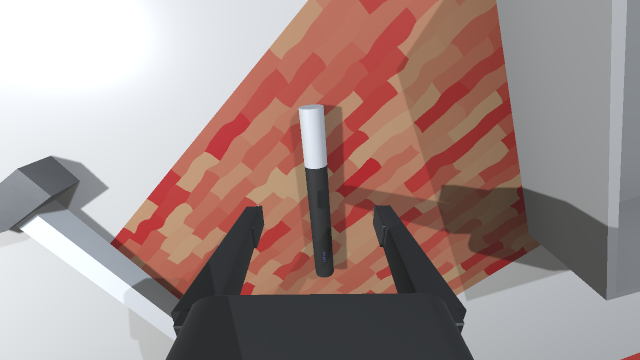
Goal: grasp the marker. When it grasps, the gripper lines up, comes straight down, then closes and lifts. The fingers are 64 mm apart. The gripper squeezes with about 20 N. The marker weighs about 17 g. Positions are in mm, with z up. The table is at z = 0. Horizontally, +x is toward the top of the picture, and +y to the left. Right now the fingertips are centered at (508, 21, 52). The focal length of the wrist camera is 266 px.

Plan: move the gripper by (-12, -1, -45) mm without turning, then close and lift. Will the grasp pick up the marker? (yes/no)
yes

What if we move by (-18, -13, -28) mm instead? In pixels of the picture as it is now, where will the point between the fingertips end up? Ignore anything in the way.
(337, 214)

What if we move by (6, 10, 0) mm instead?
(300, 206)

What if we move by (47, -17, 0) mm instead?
(352, 135)

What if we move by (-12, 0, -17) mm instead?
(318, 216)

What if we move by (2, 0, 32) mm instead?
(318, 247)

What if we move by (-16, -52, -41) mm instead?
(387, 202)

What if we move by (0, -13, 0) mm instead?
(340, 214)
